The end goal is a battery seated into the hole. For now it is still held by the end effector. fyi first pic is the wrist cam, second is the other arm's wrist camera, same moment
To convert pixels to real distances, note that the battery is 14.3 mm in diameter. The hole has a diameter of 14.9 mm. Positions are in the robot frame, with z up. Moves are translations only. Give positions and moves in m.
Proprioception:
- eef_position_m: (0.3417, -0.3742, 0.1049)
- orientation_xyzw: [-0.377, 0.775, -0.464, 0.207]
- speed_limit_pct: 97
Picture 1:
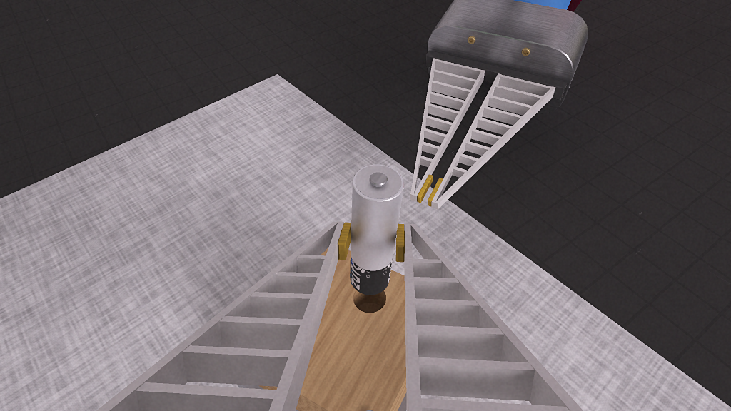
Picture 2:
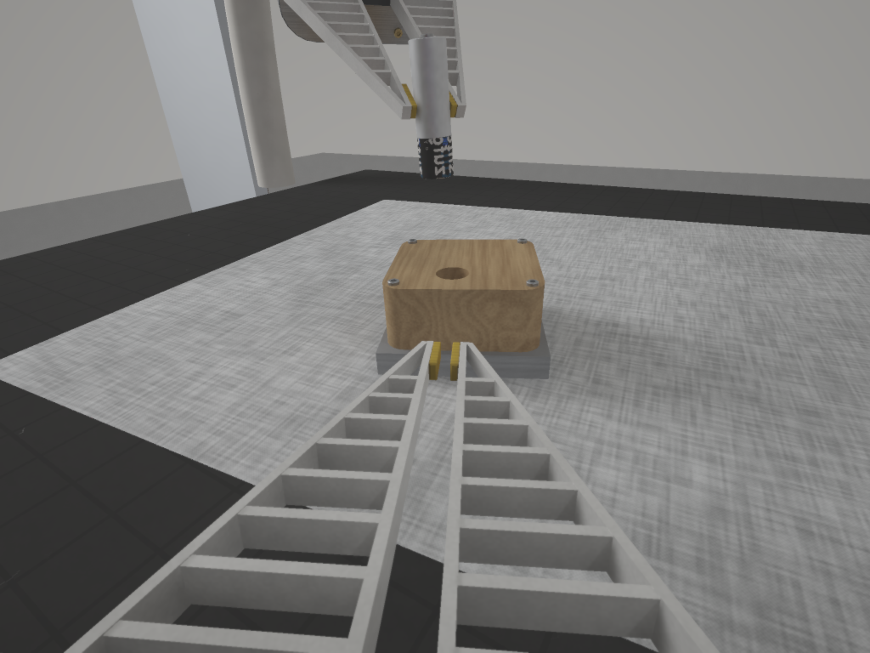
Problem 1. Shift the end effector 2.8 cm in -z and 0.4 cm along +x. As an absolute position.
(0.3457, -0.3742, 0.0769)

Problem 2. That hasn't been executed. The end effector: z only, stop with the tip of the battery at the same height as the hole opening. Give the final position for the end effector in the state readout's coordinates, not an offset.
(0.3417, -0.3742, 0.0654)
